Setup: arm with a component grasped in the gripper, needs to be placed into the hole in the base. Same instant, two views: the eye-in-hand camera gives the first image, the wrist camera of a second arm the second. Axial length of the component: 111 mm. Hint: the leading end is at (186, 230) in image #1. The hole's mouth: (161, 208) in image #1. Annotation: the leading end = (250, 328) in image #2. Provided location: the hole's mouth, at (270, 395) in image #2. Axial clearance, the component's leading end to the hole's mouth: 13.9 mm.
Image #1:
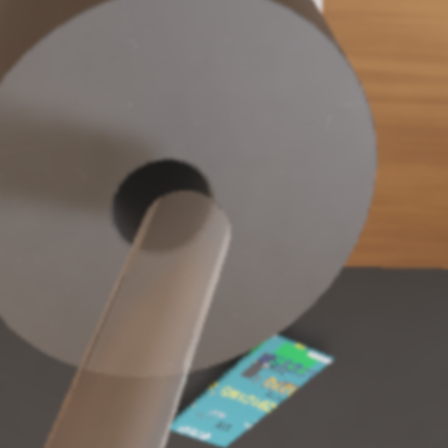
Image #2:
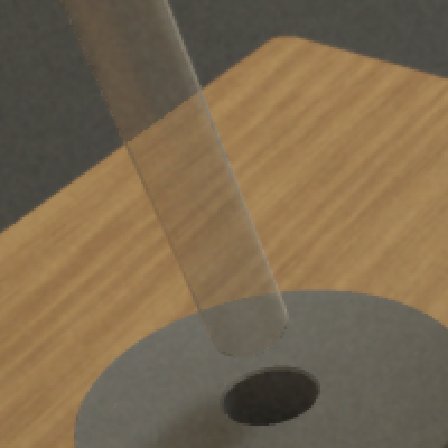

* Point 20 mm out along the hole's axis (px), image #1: (173, 263)
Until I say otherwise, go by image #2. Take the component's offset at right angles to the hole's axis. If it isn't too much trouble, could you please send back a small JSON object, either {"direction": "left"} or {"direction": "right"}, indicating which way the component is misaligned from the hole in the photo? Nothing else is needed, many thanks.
{"direction": "left"}
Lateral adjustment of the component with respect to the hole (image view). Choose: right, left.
Right
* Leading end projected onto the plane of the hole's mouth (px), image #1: (178, 193)
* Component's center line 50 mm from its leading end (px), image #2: (177, 151)
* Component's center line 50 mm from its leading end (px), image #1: (125, 392)
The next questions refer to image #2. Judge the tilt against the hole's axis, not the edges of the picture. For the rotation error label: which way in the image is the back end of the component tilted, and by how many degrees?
Left, 8°
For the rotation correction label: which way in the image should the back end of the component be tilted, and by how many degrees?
Right, 8°
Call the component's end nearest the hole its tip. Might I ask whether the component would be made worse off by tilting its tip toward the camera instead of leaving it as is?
No
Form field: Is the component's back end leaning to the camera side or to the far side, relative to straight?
The back end leans 16° to the camera side.
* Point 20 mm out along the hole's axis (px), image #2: (254, 311)
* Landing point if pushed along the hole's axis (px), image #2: (260, 385)
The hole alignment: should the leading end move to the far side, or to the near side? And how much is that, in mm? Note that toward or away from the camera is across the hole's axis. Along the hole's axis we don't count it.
Near side, 4.0 mm
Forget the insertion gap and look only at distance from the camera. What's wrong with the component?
Too far from the camera.
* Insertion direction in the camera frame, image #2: [0.14, 0.89, 0.43]
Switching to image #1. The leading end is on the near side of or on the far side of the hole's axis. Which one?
Near side
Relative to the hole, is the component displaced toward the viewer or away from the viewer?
Toward the viewer
